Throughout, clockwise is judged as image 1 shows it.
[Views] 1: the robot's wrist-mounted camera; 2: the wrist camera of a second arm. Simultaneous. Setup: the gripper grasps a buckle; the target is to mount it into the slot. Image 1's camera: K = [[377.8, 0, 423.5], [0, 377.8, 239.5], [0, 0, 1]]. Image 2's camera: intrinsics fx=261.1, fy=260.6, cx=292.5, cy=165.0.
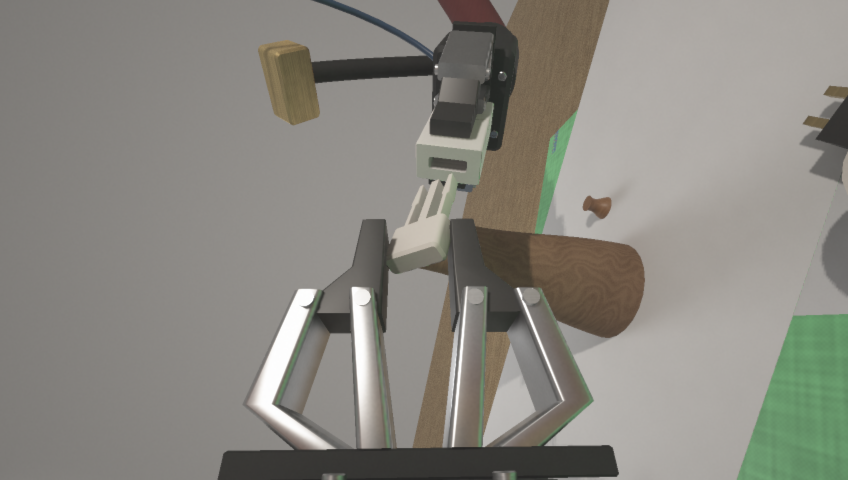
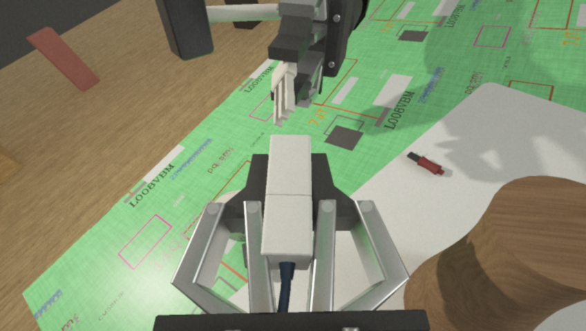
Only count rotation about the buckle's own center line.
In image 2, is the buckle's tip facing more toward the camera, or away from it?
Toward
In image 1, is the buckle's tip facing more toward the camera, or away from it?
Away
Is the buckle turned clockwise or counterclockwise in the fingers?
Counterclockwise
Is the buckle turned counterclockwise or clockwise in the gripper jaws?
Counterclockwise
